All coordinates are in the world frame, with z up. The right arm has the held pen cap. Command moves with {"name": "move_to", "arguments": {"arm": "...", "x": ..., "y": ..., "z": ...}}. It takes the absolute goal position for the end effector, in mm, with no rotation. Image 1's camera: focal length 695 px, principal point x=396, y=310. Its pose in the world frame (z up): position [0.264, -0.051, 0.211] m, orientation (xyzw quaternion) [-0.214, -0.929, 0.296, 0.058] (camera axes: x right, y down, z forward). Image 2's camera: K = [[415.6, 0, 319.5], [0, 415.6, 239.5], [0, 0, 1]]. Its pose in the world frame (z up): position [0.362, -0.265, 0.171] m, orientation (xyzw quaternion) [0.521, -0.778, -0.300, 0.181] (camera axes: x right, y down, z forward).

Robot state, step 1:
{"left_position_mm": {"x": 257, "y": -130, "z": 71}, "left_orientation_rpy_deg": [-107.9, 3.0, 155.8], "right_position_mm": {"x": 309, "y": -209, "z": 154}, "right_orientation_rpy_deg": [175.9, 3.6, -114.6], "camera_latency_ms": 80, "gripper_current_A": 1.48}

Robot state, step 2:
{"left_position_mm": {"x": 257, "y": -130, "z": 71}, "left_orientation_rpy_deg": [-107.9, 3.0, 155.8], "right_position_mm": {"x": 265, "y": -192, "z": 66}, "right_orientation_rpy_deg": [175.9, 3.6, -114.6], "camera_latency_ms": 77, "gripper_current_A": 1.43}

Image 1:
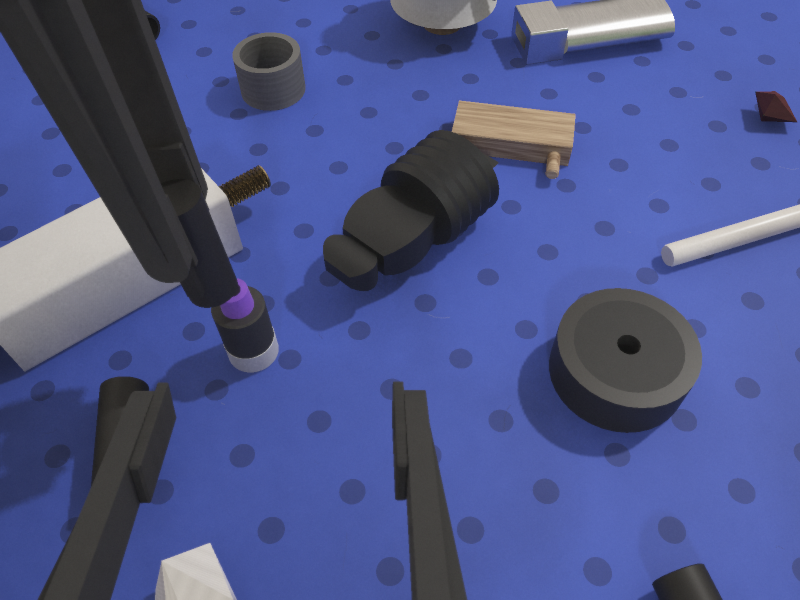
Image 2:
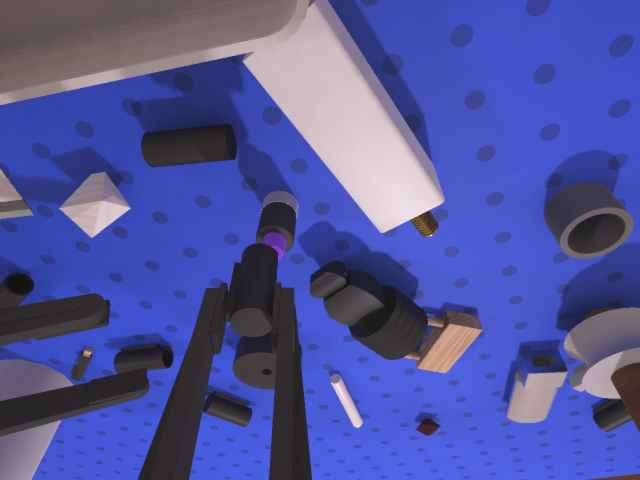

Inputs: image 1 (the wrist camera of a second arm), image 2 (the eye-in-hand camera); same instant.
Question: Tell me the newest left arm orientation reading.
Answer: [-107.9, 3.0, 155.8]
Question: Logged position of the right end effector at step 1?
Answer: {"x": 309, "y": -209, "z": 154}
